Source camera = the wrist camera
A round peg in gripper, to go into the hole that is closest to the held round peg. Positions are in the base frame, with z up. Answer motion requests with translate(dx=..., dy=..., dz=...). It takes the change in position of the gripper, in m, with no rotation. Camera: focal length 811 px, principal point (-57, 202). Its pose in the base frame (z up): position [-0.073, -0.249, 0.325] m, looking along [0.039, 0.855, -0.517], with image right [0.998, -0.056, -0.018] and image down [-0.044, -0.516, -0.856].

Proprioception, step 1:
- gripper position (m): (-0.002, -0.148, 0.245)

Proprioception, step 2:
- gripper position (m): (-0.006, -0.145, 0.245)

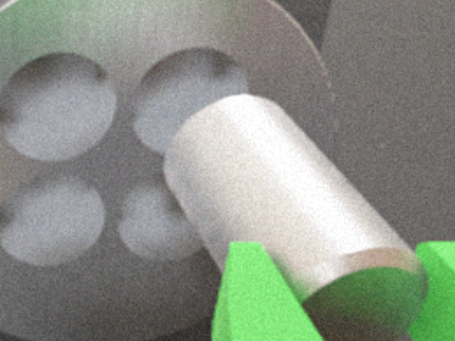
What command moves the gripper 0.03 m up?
translate(dx=0.000, dy=0.000, dz=0.030)
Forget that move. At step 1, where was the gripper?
(-0.002, -0.148, 0.245)
